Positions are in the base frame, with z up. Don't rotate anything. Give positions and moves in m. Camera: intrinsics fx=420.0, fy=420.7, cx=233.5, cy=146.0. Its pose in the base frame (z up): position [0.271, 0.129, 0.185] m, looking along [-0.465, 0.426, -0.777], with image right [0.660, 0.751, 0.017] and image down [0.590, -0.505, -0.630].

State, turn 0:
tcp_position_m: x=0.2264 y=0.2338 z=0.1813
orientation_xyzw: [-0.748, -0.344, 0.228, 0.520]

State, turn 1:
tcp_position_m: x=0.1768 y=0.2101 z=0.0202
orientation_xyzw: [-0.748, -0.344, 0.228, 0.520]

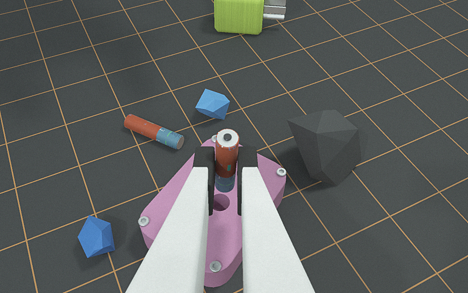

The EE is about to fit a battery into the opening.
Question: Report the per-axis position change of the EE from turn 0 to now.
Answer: x=-0.0496 y=-0.0237 z=-0.1611
